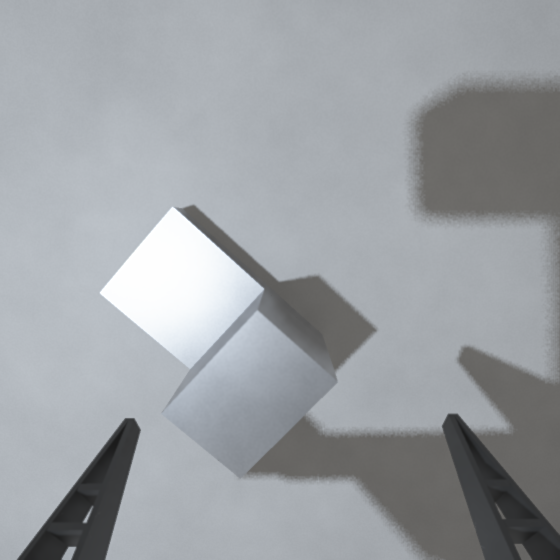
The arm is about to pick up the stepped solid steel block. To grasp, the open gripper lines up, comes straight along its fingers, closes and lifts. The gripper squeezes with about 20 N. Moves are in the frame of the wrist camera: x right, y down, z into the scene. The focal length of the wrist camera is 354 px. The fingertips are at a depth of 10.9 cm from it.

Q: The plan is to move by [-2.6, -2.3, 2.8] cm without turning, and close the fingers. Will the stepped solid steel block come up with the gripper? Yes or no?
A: Yes

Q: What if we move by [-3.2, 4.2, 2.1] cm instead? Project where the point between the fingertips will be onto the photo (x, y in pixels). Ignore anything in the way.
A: [200, 514]

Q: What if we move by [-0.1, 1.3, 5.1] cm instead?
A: [285, 406]

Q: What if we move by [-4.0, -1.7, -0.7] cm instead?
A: [154, 374]

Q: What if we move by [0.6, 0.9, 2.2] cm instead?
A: [304, 423]
